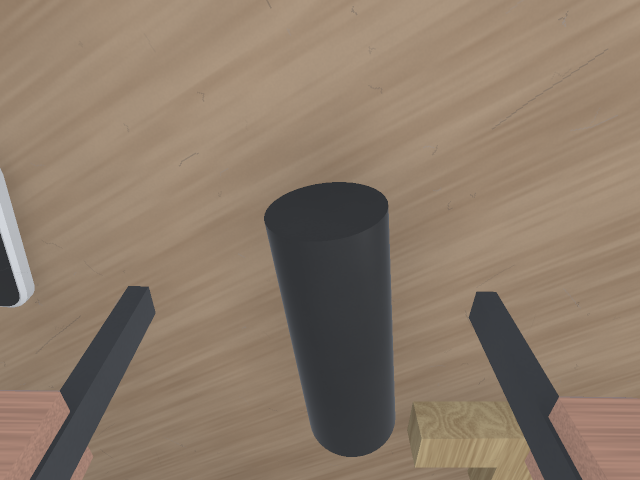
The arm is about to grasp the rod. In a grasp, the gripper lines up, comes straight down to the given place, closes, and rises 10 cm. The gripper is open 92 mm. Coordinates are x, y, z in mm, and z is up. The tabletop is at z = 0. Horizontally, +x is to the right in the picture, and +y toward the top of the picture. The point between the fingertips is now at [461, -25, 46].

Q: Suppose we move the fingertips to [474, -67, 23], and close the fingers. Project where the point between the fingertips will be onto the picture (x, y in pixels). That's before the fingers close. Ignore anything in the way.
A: [345, 343]

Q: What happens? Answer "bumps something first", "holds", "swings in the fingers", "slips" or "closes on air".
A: holds

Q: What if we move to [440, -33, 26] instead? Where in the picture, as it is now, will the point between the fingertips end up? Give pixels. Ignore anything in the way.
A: [250, 278]
